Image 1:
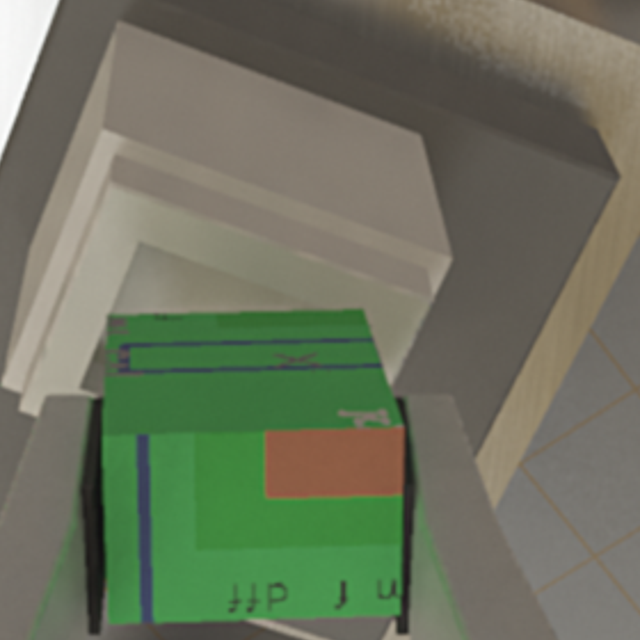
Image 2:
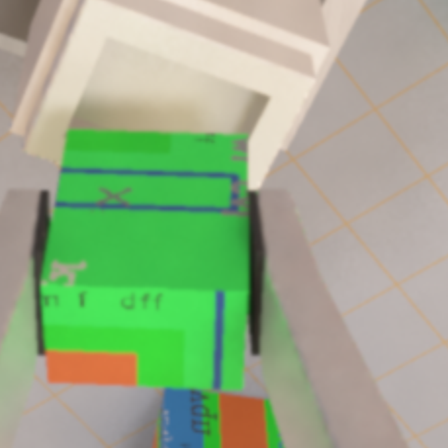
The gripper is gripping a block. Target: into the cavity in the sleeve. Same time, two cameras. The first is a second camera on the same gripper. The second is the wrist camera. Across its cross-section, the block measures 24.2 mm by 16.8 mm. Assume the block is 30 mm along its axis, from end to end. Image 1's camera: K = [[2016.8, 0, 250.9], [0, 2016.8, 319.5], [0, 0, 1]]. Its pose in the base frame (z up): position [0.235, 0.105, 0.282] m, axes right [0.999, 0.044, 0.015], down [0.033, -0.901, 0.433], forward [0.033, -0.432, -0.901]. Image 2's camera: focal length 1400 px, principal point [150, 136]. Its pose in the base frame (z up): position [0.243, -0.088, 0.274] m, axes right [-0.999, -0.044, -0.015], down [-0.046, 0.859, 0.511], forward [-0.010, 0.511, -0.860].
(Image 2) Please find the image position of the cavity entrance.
[166, 117]

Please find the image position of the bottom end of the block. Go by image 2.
[157, 179]

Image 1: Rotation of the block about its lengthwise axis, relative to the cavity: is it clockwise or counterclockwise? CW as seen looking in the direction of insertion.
Counterclockwise

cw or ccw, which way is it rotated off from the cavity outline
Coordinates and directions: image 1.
ccw

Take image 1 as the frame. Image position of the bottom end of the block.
[236, 394]

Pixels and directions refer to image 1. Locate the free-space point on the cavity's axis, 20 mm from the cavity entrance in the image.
[224, 454]

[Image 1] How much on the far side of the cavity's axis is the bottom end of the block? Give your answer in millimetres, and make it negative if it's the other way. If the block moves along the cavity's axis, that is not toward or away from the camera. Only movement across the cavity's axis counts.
-3

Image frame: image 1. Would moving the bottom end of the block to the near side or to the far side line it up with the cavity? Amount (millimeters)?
3 mm to the far side

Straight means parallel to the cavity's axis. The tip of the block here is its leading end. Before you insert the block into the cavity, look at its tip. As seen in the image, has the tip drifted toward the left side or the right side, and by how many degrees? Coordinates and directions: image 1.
The left side, 2 degrees

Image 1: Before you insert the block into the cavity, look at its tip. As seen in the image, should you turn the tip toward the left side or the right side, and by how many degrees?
The right side, 2 degrees

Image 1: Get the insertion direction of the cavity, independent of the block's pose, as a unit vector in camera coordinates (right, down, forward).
[-0.02, -0.43, 0.90]

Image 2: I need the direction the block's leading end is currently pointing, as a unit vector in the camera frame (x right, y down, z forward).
[0.06, -0.61, 0.79]

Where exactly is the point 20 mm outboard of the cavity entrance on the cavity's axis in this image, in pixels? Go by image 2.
[165, 192]

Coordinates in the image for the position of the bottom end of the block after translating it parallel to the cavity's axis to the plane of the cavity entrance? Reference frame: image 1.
[235, 335]

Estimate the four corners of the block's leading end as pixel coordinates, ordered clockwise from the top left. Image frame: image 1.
[106, 314], [363, 308], [361, 471], [111, 478]

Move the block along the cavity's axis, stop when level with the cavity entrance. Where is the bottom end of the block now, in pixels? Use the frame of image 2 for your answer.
[158, 132]

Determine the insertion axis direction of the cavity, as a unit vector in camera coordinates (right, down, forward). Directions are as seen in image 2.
[0.02, -0.51, 0.86]

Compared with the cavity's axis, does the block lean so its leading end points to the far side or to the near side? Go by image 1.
Far side

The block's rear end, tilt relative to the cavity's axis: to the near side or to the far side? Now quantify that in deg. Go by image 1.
7° to the near side

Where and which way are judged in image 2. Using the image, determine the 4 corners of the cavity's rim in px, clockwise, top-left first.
[106, 36], [271, 96], [222, 192], [63, 137]

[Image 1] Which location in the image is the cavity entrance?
[224, 357]

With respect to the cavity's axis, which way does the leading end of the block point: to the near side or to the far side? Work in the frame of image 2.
Near side

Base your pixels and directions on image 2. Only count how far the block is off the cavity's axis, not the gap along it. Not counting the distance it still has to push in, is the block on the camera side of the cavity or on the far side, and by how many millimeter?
On the far side, 3 mm.

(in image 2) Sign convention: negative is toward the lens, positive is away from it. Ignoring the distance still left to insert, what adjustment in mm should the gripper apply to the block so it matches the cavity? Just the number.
-3
